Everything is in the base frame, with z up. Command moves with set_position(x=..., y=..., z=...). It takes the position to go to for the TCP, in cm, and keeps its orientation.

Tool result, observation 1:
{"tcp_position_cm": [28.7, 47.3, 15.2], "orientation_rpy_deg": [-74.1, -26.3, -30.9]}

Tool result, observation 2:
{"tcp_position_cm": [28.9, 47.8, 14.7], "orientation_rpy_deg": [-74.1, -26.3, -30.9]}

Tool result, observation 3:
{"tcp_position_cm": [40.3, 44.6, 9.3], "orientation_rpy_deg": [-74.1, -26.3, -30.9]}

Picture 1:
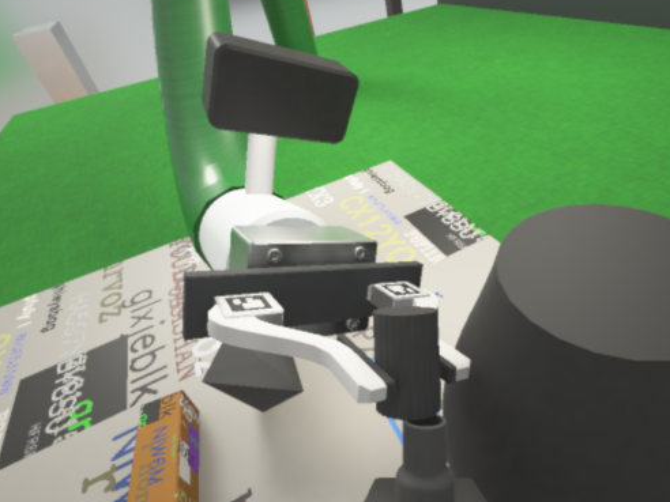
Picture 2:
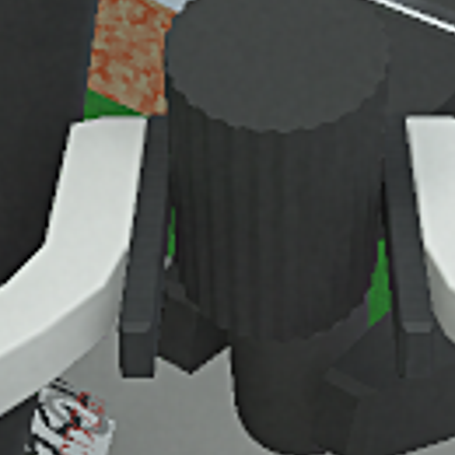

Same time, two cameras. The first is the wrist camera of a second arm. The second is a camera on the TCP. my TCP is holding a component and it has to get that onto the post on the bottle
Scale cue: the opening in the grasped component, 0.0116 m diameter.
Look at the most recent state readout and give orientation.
[-74.1, -26.3, -30.9]
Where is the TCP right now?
[40.3, 44.6, 9.3]
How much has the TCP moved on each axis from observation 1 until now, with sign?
[11.6, -2.7, -5.9]
